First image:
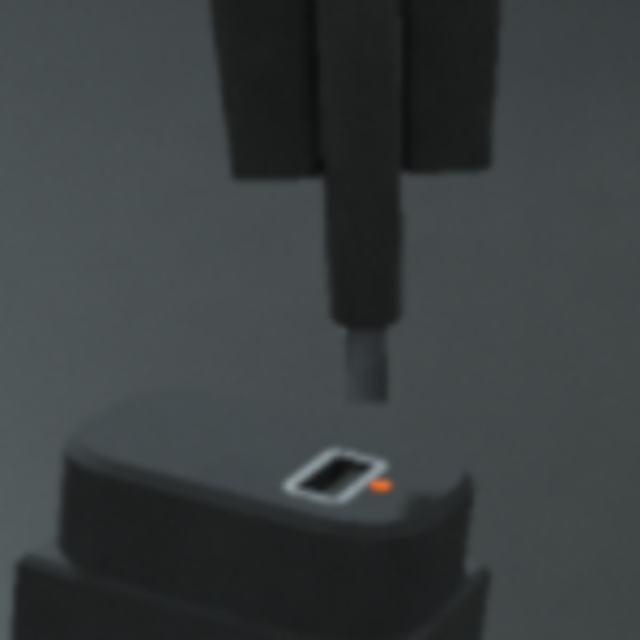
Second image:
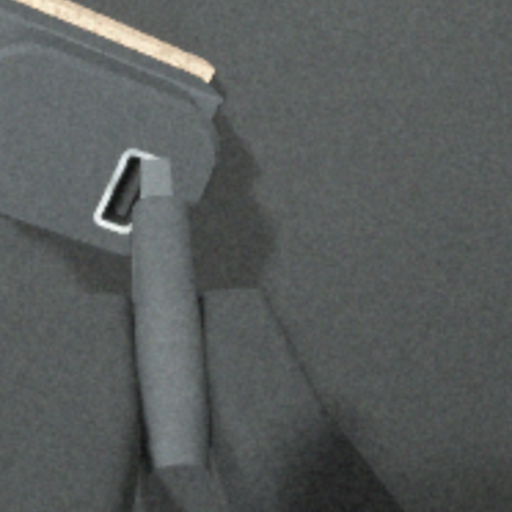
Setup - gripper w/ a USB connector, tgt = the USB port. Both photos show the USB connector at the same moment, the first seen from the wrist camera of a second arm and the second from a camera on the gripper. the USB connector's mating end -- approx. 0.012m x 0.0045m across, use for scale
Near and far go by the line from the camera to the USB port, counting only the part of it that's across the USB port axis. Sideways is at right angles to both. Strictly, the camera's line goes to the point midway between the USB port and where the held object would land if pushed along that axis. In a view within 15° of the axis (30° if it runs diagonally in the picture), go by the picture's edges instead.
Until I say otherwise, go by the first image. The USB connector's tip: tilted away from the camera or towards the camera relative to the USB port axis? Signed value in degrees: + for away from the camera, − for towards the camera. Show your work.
If it were straight, the USB connector would be seen about 71° from end-on
It's seen about 53° from end-on
Its tail end leans 71 - 53 = 18° towards the camera, so its tip points away from the camera
=> 18
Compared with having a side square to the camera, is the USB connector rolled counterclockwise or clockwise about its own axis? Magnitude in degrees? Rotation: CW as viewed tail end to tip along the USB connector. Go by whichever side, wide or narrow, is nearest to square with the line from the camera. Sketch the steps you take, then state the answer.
Across its tip, its midline runs from (345, 373) to (384, 371)
Square to the camera, that would run from (344, 372) to (384, 371)
So it's rolled about 2° counterclockwise
=> 2° counterclockwise
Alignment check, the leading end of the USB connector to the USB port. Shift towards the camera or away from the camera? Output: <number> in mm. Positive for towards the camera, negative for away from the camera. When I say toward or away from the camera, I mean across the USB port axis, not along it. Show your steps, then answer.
The first image: tip at (364, 372), USB port at (335, 476)
The second image: tip at (154, 187), USB port at (128, 191)
Let g be the gap along the axis, d the offset away from the first image's camera, and s the offset to the right in the first image
s ≈ 1.9 mm
In the first image it looks 12.0 mm out along the axis: 0.93 g + 0.37 d = 12.0
In the second image it looks 1.0 mm out along the axis: 0.42 g - 0.82 d + 0.38 s = 1.0
Solving: g = 10.8 mm, d = 5.2 mm
=> 5.2
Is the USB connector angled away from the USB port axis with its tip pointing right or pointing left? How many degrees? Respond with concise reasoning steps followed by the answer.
Tip at (364, 372)
30 mm back along its center line: (360, 143)
If it were straight, that would be at (394, 113)
The difference has a component of 30.8 px left
At about 9.34 px/mm, that's 30.8 / 9.34 = 3.3 mm
Its tail end leans asin(3.3 / 30) = 6° that way, so its tip points right
=> 6° right
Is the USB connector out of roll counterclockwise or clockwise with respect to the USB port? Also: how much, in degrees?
27° counterclockwise
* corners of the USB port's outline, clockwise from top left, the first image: (291, 488), (336, 453), (379, 464), (335, 499)
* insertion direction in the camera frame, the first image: [-0.10, 0.95, 0.29]
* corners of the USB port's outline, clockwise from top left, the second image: (130, 153), (158, 164), (126, 228), (99, 218)
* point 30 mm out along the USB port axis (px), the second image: (164, 277)
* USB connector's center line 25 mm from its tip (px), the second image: (163, 308)
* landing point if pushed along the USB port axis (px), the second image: (142, 163)
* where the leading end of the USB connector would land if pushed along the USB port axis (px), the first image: (354, 461)
